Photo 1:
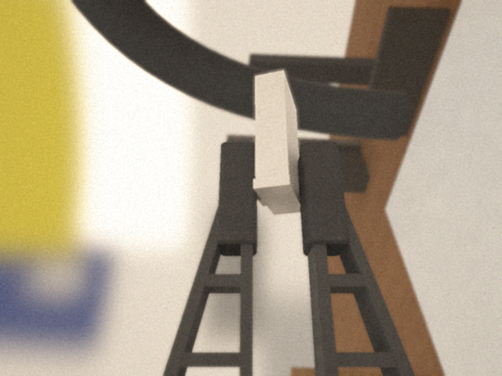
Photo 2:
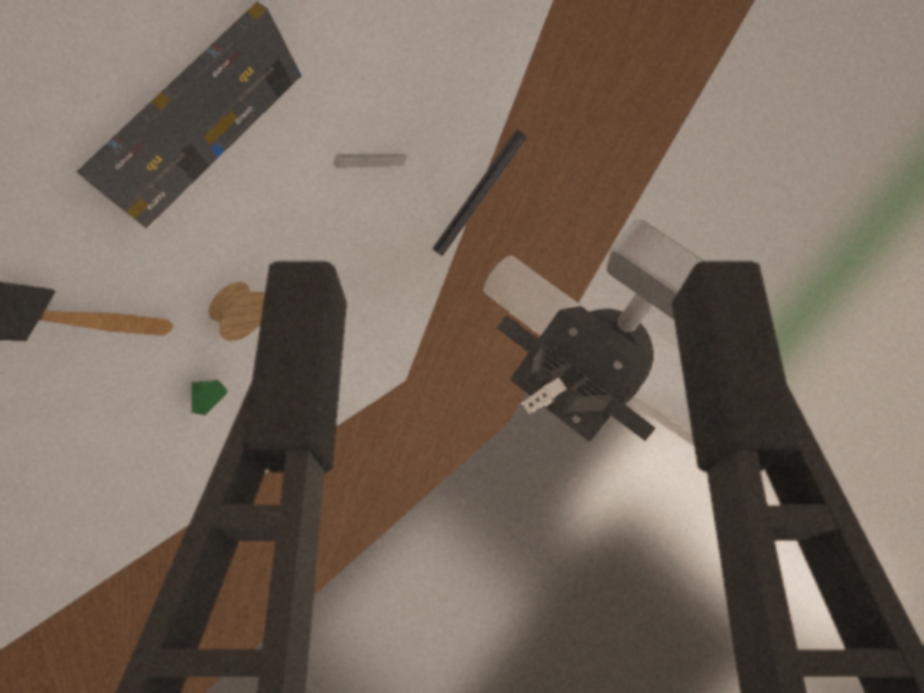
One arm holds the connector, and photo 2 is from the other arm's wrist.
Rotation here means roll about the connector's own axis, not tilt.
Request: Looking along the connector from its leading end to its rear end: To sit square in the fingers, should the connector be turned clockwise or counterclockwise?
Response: counterclockwise
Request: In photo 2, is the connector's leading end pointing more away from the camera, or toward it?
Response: toward
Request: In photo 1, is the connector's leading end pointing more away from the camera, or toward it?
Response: away
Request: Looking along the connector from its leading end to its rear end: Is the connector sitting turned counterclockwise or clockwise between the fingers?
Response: clockwise
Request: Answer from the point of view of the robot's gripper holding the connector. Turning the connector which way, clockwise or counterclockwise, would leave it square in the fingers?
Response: clockwise
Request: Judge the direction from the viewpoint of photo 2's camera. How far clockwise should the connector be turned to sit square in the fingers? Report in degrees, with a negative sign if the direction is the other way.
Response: -17
